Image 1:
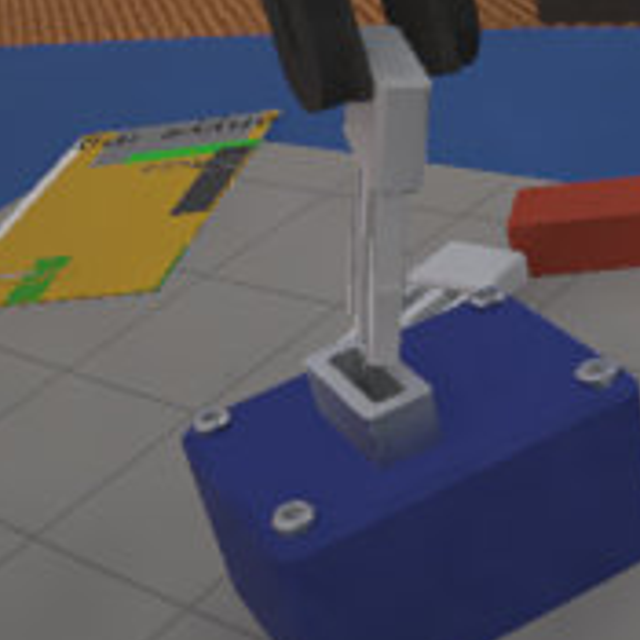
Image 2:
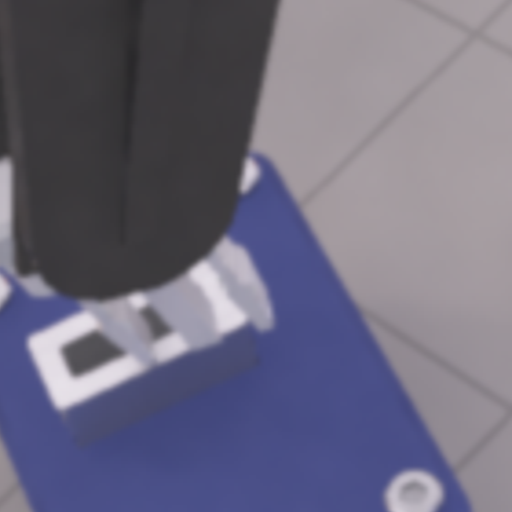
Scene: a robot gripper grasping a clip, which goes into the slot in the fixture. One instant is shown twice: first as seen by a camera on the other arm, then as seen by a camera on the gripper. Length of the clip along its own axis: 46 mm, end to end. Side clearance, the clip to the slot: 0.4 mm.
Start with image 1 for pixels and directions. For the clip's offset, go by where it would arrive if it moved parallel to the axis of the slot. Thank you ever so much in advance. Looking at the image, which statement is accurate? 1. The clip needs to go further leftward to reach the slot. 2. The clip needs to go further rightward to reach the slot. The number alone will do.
1
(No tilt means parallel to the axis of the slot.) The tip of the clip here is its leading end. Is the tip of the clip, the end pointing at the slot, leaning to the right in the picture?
No
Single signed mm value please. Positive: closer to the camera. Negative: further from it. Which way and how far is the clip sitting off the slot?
-8.0
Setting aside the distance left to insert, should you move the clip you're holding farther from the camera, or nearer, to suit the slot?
Nearer
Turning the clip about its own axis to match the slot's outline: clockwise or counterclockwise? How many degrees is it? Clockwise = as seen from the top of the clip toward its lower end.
Counterclockwise, 14 degrees
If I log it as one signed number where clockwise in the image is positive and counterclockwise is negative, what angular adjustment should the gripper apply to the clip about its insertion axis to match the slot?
-14°
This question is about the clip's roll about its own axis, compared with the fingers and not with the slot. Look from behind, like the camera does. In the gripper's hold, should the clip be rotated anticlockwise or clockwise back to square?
It should be rotated anticlockwise by 12 degrees.
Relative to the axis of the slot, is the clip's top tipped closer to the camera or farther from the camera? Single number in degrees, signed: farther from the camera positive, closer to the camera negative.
-5
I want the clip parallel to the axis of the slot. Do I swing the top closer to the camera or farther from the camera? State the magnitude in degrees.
Farther, 5 degrees
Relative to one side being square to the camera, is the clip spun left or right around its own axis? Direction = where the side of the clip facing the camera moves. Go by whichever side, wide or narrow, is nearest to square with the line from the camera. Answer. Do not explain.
Right
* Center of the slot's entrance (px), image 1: (365, 374)
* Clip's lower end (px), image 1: (372, 336)
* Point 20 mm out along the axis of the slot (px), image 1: (334, 255)
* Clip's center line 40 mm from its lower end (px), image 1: (386, 93)
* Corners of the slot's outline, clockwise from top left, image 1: (325, 359), (356, 345), (408, 390), (375, 405)
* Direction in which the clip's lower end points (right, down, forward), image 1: [-0.14, 0.86, 0.49]
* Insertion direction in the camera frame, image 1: [0.13, 0.87, 0.48]
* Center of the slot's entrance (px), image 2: (135, 330)
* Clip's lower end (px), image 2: (203, 328)
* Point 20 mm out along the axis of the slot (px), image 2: (92, 226)
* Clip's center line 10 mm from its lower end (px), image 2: (179, 299)
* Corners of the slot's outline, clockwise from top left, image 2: (56, 346), (198, 279), (216, 313), (72, 381)
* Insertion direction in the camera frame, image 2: [0.27, 0.47, 0.84]
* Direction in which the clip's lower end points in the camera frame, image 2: [0.35, 0.22, 0.91]
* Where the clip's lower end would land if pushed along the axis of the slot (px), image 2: (206, 335)
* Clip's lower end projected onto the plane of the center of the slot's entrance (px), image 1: (374, 344)
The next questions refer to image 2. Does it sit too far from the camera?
No.
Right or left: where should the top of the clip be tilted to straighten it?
right
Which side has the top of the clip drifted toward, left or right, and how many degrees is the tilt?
Left, 9°
